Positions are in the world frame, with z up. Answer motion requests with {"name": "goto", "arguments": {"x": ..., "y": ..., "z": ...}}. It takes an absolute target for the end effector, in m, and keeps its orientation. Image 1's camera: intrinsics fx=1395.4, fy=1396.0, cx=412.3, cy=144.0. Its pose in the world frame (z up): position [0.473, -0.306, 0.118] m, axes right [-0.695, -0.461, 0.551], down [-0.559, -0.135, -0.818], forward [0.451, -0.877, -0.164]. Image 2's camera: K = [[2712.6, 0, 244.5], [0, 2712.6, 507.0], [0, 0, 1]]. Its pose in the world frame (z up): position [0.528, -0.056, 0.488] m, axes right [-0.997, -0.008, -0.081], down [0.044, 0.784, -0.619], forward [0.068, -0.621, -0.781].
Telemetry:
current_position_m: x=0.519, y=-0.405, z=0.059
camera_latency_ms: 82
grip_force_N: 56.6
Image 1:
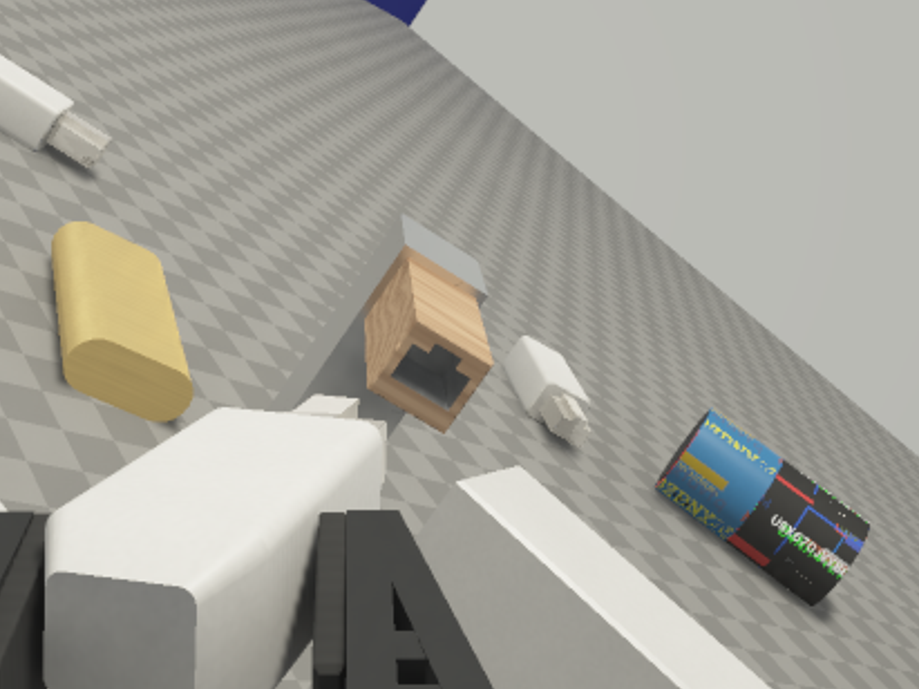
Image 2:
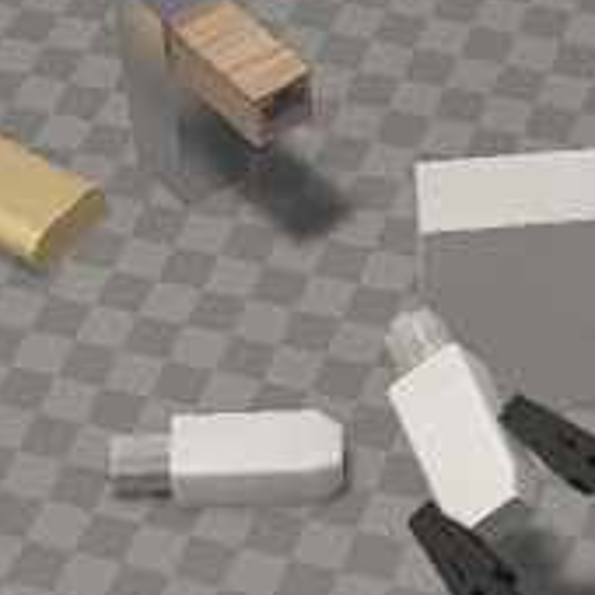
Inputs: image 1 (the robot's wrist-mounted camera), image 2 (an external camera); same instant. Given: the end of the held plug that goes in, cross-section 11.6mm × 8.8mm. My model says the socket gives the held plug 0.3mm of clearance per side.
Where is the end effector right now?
x=0.519, y=-0.405, z=0.059
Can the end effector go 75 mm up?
{"name": "goto", "arguments": {"x": 0.519, "y": -0.405, "z": 0.134}}
